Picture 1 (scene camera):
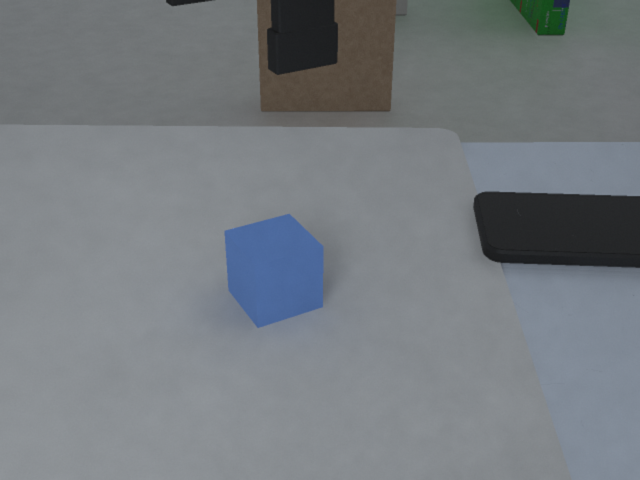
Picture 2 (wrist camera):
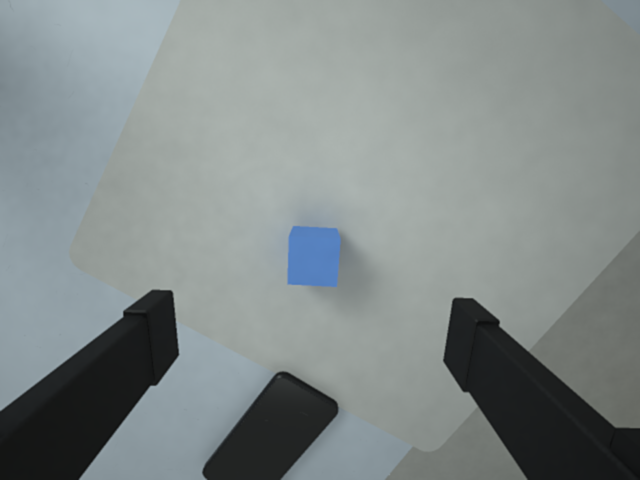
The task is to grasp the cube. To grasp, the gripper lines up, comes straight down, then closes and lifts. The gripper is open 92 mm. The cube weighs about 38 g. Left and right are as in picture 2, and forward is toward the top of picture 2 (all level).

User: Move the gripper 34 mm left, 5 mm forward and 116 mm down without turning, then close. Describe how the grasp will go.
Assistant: A finger hits the cube on the way in.

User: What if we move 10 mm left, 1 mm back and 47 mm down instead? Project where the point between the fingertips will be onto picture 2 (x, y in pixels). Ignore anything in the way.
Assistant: (294, 278)

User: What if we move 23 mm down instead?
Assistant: (313, 298)
